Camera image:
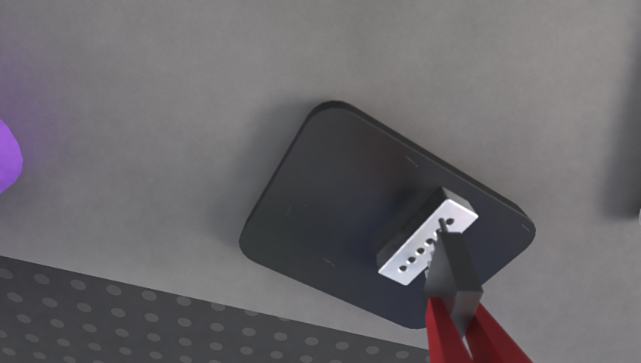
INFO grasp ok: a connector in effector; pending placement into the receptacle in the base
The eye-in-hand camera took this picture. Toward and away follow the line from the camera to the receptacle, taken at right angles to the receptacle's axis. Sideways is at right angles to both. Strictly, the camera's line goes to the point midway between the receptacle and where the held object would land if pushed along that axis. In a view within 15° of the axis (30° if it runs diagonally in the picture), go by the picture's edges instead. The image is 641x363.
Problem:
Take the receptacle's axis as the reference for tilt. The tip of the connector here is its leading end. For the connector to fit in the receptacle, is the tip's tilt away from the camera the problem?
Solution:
No
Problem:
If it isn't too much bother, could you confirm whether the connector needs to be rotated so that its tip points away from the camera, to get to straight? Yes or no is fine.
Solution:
Yes
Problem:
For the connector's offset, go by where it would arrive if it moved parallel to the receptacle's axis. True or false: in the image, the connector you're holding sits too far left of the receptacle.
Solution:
False
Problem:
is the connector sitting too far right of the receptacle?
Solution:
yes
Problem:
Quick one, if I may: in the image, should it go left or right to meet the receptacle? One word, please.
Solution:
left
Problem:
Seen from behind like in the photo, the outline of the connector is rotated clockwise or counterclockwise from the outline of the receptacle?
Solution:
counterclockwise
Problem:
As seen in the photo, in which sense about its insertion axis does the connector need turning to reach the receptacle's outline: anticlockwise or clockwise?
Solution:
clockwise
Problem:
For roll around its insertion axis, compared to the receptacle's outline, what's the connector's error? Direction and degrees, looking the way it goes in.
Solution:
Counterclockwise 32°
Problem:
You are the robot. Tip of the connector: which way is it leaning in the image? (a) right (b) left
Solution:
a
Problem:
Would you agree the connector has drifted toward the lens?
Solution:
Yes
